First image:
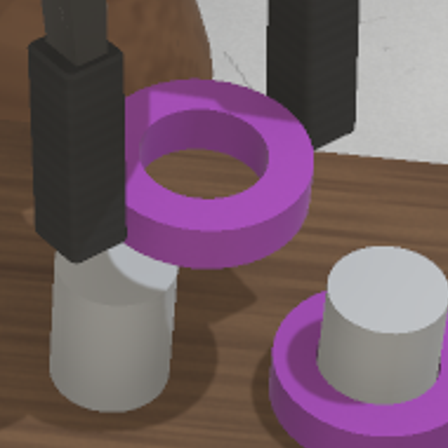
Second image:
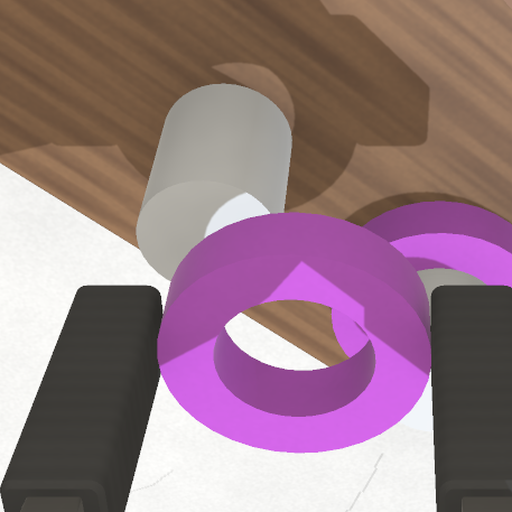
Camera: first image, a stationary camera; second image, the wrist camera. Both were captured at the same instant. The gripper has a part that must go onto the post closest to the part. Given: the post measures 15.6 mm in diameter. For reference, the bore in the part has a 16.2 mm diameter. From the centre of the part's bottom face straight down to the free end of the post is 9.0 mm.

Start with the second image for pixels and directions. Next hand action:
Move the part 10.6 mm to the left and 1.1 mm toward the viewer. Then slide it straight on.
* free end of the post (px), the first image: (116, 262)
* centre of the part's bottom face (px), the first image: (200, 193)
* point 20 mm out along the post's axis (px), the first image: (124, 145)
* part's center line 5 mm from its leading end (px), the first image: (203, 164)
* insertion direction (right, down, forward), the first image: [-0.06, 0.63, 0.77]
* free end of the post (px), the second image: (208, 238)
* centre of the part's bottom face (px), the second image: (298, 314)
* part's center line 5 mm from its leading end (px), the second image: (295, 348)
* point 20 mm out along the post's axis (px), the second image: (182, 369)
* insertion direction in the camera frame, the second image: [0.00, -0.60, 0.80]
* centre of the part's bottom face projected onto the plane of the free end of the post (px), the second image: (304, 260)
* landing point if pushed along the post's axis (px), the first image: (195, 244)
